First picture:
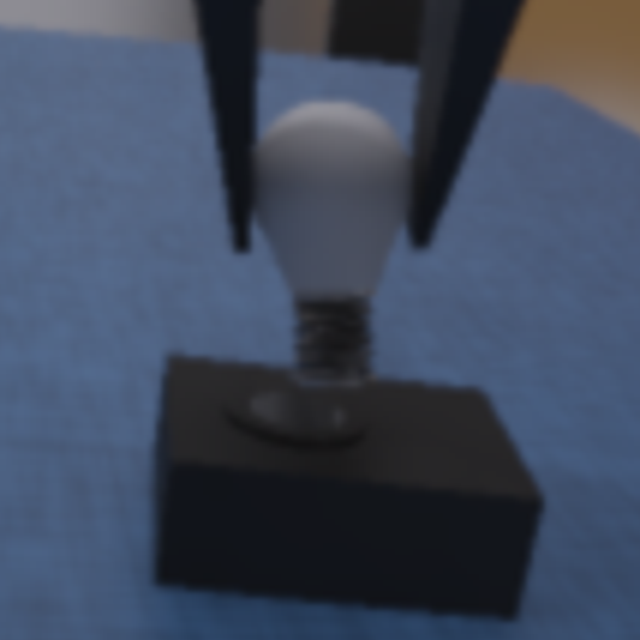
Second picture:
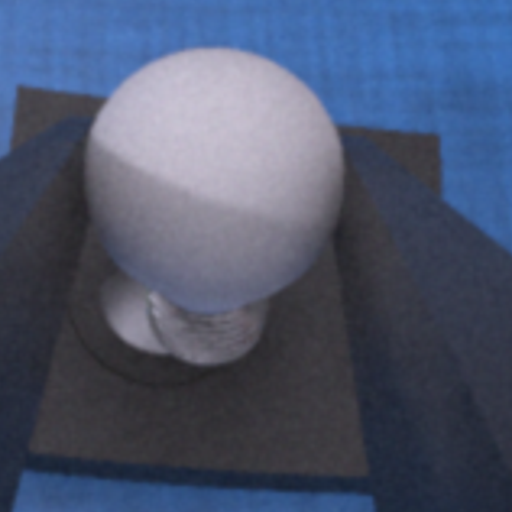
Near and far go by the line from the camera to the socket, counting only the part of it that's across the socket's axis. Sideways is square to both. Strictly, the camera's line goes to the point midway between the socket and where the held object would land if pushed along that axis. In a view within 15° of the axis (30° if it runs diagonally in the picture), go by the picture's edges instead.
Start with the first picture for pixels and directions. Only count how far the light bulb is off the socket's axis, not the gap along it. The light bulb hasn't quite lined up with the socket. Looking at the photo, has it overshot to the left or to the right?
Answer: It has overshot to the right.

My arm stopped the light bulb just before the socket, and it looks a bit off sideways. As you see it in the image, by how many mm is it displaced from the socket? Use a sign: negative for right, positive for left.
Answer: -5.0 mm

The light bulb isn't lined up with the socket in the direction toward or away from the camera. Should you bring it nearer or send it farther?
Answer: Farther

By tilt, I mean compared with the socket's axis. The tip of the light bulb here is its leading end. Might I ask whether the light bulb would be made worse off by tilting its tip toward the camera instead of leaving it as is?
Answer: Yes

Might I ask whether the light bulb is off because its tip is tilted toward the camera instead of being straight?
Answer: Yes

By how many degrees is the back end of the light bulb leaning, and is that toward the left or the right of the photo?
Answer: 10°, toward the left.

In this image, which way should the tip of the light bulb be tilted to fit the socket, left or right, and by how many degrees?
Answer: Left, 10 degrees

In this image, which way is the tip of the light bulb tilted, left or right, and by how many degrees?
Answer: Right, 10 degrees
